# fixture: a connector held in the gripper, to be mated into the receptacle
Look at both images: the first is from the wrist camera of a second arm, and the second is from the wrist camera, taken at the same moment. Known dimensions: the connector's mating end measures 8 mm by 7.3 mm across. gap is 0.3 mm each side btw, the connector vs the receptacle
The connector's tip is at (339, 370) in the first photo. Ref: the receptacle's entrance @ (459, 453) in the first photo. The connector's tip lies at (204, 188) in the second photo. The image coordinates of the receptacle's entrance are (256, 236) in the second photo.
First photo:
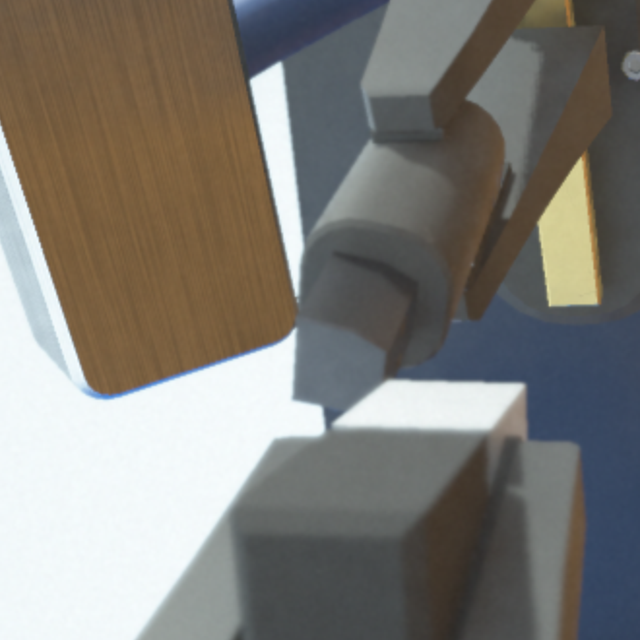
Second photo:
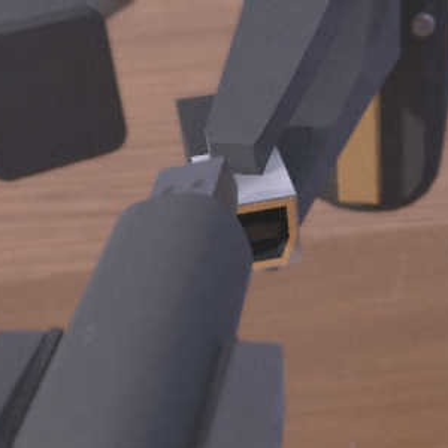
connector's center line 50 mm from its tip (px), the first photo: (450, 141)
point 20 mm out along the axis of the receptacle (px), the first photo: (508, 393)
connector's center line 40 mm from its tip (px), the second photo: (121, 430)
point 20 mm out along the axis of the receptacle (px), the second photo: (290, 335)
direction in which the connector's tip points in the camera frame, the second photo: [0.03, -0.66, 0.75]
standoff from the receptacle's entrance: 3 mm
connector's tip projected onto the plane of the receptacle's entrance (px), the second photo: (200, 175)
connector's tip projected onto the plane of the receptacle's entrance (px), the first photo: (326, 379)
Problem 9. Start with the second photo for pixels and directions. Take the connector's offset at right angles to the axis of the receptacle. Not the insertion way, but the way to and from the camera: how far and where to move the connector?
11 mm farther from the camera
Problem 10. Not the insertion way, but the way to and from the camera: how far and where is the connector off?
11 mm too close to the camera
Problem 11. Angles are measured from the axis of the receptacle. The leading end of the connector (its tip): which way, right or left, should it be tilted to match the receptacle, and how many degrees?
Left, 18°
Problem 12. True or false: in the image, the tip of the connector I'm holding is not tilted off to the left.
True
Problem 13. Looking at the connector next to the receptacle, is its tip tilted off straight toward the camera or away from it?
Its tip is tilted off away from the camera.
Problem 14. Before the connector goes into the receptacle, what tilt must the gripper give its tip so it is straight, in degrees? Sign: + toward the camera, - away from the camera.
+5°
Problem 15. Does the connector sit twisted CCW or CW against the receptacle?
It sits twisted 13° CCW.
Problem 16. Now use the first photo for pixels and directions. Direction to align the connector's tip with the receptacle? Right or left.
right
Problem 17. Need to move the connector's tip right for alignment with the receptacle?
yes
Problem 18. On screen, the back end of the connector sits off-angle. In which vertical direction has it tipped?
Up
